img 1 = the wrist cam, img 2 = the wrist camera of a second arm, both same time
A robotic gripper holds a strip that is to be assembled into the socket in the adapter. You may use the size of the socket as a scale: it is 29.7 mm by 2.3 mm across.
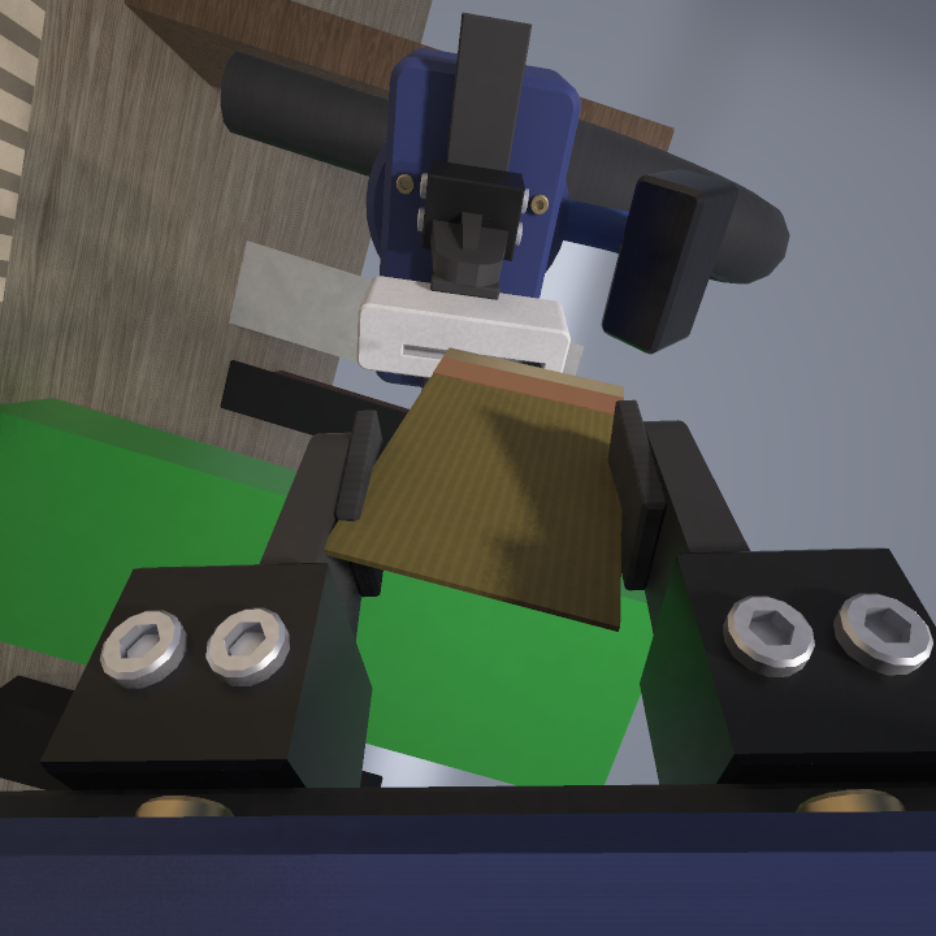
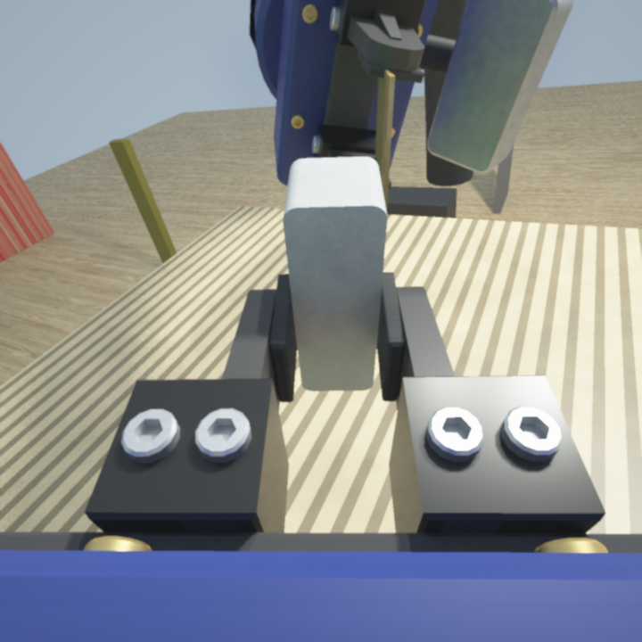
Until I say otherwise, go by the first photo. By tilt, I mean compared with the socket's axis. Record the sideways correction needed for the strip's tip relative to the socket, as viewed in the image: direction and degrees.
Left, 11°
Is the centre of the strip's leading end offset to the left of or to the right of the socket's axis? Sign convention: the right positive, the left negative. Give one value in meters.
0.0110
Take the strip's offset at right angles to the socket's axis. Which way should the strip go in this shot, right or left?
It should go left.
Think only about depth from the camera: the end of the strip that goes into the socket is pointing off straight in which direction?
Away from the camera
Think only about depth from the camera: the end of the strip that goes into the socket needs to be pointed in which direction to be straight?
Toward the camera
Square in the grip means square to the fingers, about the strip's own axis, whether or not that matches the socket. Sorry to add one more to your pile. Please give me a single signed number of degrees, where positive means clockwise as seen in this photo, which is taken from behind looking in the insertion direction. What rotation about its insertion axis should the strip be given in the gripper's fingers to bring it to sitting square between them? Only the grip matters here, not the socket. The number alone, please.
-11
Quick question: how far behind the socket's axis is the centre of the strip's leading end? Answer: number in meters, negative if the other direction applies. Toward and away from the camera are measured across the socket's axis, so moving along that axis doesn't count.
-0.0119
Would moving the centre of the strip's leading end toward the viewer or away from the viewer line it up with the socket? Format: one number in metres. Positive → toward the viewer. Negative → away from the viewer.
-0.0119
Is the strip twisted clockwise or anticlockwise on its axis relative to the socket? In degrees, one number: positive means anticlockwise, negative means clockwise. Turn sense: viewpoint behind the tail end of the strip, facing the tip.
0
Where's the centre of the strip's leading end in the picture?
[534, 369]
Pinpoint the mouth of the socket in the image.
[473, 359]
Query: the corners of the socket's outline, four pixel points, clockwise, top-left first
[403, 345], [544, 364], [542, 373], [402, 355]
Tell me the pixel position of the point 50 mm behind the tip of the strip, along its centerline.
[468, 582]
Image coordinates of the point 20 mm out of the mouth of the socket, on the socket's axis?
[472, 410]
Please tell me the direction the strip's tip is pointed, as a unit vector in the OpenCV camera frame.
[0.21, -0.53, 0.82]
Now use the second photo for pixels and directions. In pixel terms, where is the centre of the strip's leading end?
[388, 147]
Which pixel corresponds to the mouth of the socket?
[327, 251]
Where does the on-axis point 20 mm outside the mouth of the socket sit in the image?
[328, 200]
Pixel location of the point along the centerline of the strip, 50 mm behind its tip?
[378, 115]
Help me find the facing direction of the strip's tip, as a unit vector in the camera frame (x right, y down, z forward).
[-0.07, 0.55, -0.83]
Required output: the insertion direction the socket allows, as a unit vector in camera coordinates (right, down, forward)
[-0.01, 0.71, -0.70]
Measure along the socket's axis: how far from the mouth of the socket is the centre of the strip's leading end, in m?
0.0283 m
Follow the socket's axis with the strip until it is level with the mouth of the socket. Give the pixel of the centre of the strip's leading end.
[403, 213]
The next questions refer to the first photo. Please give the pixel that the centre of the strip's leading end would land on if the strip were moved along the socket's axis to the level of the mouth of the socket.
[524, 301]
